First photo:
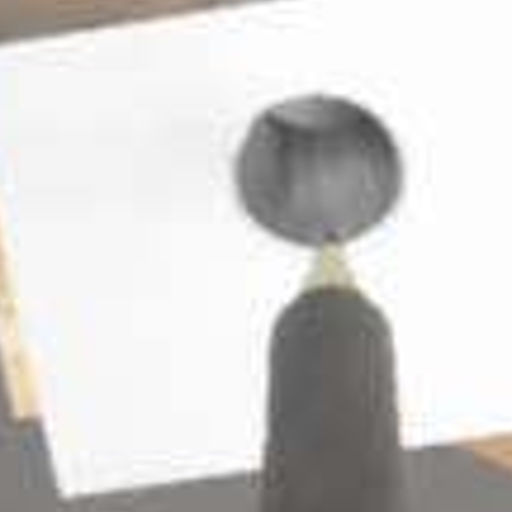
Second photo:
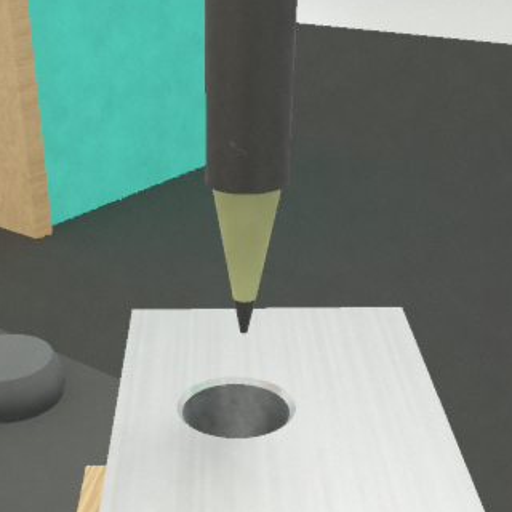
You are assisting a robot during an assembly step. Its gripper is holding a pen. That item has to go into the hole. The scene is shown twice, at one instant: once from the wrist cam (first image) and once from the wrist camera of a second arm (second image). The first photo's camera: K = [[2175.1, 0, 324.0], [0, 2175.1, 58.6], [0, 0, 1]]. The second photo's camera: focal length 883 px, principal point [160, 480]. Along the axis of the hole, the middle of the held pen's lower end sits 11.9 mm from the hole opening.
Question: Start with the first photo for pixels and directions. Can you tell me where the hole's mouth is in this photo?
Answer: [318, 177]
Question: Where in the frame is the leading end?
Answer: [330, 235]
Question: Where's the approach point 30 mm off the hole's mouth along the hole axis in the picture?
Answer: [318, 316]
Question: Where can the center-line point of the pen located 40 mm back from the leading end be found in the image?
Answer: [333, 456]
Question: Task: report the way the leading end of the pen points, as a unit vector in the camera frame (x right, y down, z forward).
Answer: [0.00, -0.34, 0.94]
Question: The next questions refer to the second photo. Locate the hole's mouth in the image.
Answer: [235, 405]
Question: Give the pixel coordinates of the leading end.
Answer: [243, 331]
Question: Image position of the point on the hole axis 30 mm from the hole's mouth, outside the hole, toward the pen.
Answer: [239, 210]
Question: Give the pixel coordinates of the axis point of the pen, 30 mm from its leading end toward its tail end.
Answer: [248, 113]
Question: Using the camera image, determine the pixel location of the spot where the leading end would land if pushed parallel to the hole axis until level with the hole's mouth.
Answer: [242, 402]
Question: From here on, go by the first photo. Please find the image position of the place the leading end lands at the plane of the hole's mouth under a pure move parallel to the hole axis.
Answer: [329, 184]
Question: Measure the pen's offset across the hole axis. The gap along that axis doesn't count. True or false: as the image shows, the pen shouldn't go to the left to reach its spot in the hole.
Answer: False
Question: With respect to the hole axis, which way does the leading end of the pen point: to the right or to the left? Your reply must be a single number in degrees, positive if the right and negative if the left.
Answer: -0.1
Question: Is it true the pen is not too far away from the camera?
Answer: No
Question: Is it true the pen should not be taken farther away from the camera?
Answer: Yes
